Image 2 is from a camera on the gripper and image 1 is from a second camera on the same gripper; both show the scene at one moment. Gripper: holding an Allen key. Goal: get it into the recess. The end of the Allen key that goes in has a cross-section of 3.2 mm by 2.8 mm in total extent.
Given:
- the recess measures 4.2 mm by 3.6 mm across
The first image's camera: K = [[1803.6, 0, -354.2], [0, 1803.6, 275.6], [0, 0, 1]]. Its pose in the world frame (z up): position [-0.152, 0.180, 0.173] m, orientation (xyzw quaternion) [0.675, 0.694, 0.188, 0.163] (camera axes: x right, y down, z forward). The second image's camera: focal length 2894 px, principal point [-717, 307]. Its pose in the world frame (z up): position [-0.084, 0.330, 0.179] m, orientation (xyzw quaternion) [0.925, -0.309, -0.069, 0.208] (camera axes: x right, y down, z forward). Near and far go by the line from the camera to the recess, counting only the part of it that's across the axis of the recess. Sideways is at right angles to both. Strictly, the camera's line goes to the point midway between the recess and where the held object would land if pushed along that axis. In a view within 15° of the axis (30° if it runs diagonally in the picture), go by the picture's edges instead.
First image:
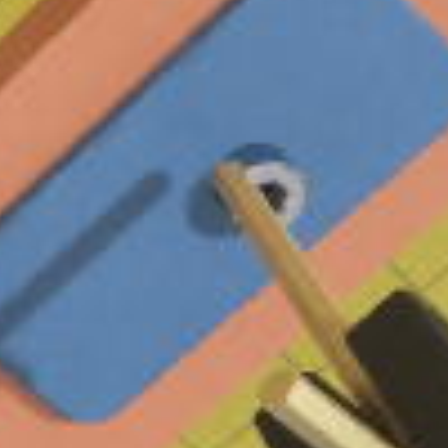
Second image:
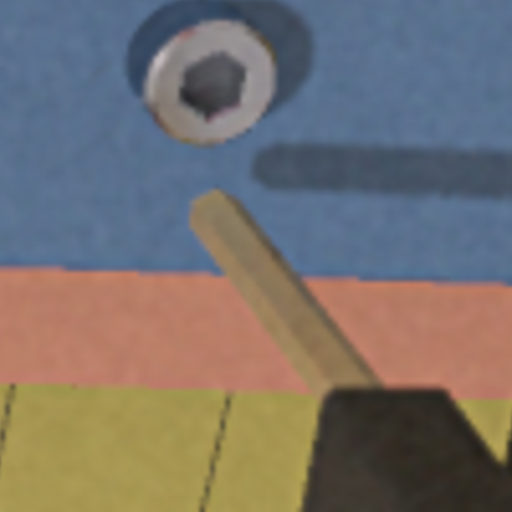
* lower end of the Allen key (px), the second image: [213, 211]
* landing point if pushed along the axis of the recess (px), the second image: [200, 193]
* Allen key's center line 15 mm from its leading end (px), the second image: [296, 321]
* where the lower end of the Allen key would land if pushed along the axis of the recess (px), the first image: [218, 161]
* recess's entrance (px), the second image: [214, 86]

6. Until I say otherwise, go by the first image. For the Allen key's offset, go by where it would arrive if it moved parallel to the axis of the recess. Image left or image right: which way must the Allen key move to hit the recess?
Image right

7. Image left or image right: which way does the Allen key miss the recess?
Image left

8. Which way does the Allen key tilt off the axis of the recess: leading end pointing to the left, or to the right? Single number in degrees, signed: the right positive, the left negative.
1
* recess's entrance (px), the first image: [267, 201]
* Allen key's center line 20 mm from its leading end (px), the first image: [296, 276]
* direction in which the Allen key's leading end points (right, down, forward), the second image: [-0.02, -0.43, 0.90]
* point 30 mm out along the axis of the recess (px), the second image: [389, 301]
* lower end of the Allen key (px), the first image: [227, 173]
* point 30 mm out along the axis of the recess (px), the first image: [387, 362]

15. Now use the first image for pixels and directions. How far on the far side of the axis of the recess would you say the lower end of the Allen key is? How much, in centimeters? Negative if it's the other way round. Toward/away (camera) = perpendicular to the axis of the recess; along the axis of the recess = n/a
-0.68

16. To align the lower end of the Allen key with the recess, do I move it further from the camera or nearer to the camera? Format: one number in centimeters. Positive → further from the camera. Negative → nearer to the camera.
0.68

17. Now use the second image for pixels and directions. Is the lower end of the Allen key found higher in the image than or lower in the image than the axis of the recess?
lower

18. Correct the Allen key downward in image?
No

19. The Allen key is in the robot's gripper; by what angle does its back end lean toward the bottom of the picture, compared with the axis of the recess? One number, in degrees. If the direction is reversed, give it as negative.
0

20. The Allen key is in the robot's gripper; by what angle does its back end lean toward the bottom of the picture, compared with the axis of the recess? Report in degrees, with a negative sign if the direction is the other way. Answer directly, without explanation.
0
